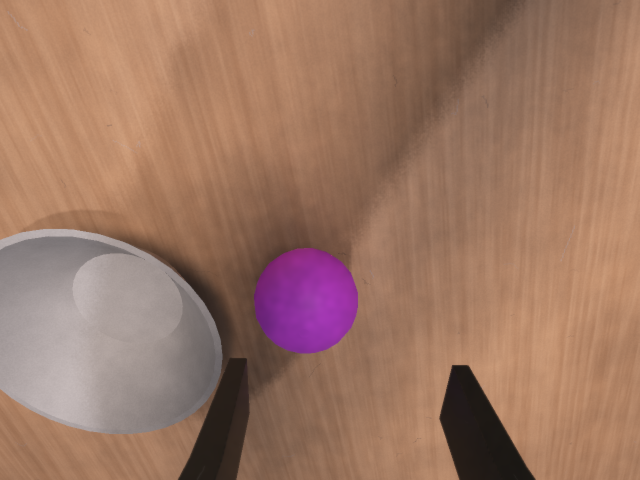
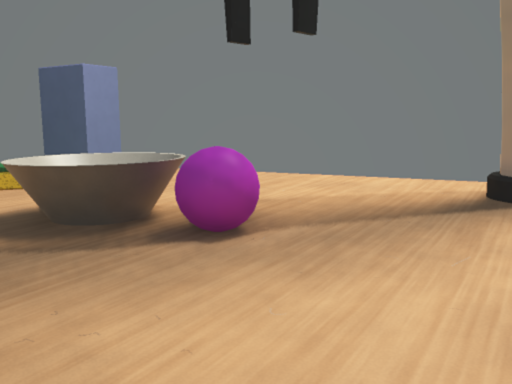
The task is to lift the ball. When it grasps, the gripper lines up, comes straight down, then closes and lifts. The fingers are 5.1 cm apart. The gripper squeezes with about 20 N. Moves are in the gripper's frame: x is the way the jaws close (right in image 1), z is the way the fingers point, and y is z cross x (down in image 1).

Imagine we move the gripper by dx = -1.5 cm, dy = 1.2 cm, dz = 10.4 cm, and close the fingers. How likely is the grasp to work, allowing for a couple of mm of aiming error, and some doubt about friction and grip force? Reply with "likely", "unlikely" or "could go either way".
could go either way
